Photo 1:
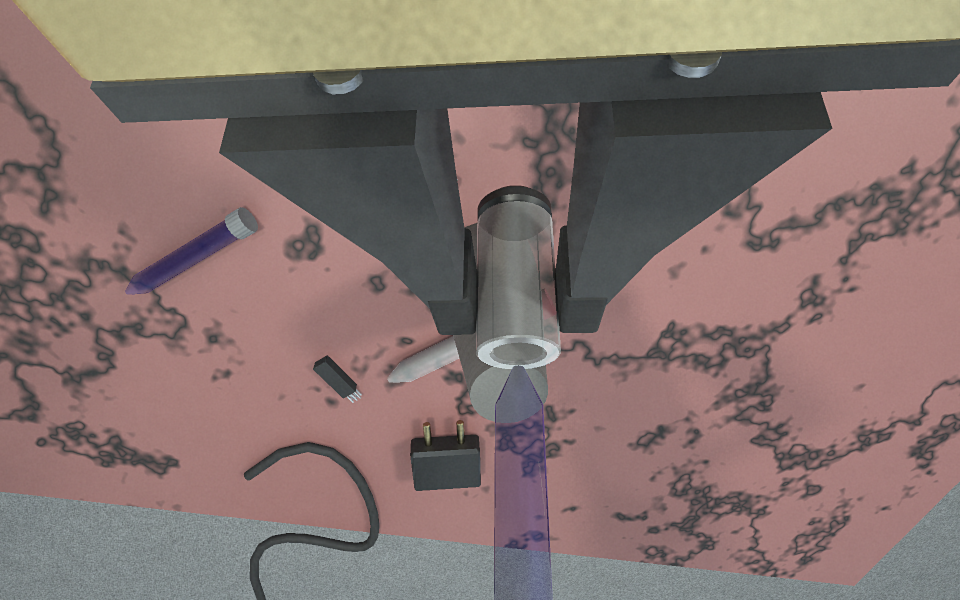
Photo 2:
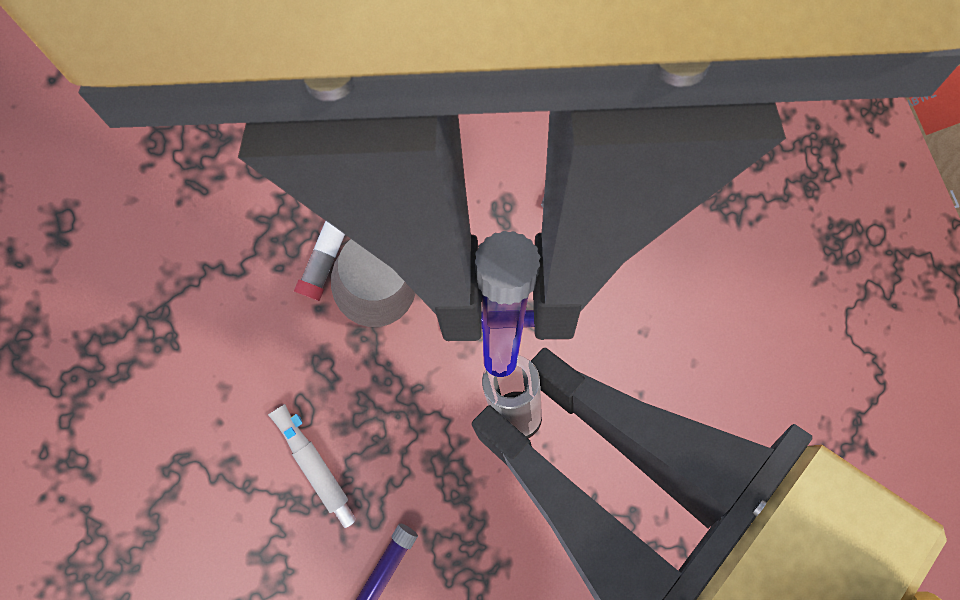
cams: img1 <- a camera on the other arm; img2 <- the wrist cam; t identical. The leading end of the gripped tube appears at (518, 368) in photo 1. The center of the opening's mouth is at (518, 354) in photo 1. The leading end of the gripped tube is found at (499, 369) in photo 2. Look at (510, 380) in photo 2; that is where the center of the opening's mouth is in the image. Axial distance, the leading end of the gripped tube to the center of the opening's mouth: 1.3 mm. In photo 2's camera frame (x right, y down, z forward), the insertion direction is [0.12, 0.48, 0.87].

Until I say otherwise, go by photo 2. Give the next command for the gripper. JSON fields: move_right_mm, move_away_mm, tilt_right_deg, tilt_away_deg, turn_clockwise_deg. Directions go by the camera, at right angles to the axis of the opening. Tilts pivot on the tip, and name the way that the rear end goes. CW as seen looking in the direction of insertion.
{"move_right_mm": 2.6, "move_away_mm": -3.7, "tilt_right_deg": -5, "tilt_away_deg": 6, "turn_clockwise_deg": 0}
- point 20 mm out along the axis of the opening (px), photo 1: (520, 450)
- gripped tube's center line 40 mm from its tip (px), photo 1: (522, 570)
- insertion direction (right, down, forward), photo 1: [0.01, -0.88, 0.47]
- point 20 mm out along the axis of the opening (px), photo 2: (505, 354)
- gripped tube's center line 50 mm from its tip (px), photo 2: (504, 305)
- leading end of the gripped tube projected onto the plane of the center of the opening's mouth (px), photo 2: (500, 370)
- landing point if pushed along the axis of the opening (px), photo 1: (518, 362)

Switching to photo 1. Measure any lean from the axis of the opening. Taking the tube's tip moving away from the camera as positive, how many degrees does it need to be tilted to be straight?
-8°
